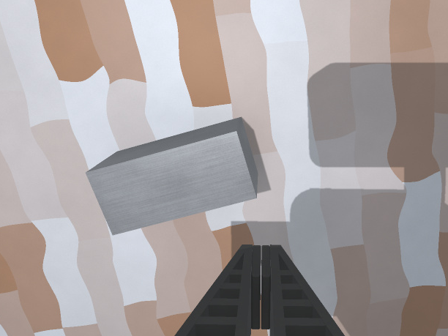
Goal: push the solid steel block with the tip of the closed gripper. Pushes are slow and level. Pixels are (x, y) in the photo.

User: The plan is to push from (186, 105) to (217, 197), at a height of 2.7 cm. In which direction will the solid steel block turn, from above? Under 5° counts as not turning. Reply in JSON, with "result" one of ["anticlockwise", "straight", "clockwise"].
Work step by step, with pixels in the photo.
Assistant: In the photo, it goes mostly down.
The center of mass is at (180, 172).
The push's line passes right of the center of mass.
Pushing down, right of the center of mass, turns it clockwise.
Answer: {"result": "clockwise"}
